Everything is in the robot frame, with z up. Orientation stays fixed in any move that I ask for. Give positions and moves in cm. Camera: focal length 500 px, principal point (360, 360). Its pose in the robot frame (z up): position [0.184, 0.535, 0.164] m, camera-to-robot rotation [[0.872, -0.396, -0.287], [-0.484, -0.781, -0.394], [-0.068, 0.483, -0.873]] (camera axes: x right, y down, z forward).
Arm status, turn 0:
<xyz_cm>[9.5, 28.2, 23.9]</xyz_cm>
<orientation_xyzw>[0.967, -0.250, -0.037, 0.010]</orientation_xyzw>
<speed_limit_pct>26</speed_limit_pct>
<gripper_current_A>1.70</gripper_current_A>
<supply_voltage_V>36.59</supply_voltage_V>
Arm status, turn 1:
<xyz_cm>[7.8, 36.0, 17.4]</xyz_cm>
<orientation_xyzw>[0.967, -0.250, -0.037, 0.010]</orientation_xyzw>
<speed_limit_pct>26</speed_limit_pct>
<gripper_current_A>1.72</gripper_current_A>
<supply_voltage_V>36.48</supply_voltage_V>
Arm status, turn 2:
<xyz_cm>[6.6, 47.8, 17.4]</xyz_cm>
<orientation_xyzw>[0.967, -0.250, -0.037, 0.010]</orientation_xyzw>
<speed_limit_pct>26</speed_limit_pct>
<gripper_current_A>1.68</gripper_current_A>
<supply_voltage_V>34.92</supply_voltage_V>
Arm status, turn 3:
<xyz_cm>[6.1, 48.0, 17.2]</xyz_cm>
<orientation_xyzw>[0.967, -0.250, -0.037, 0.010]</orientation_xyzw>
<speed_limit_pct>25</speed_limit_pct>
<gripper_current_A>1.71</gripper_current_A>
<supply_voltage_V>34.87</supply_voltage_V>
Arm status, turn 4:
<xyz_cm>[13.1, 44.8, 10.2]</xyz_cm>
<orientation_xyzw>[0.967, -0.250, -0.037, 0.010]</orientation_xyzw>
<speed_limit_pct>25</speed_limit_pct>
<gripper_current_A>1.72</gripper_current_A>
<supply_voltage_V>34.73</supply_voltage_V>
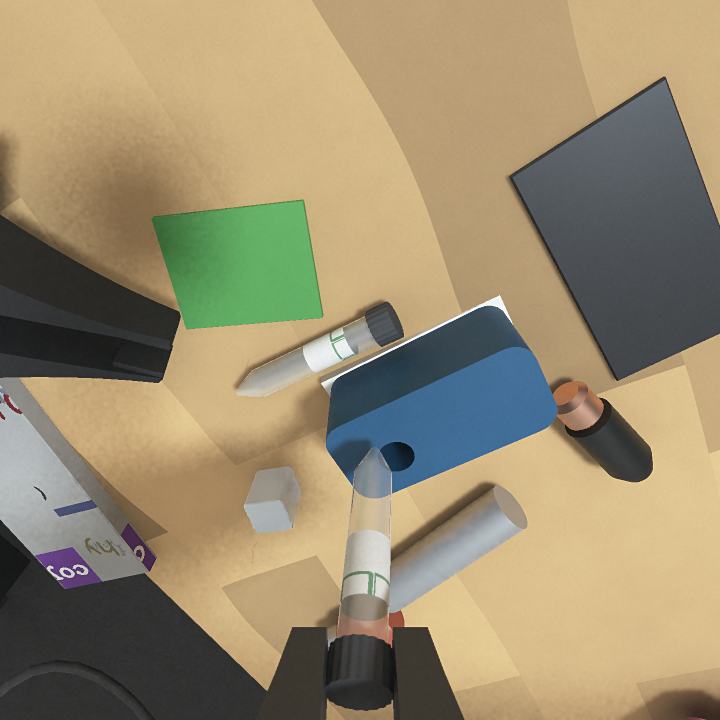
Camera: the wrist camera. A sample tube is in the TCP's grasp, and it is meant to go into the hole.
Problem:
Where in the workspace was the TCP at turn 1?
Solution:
[7.8, 36.0, 17.4]

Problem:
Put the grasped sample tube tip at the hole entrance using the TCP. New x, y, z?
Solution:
[13.3, 43.8, 9.6]
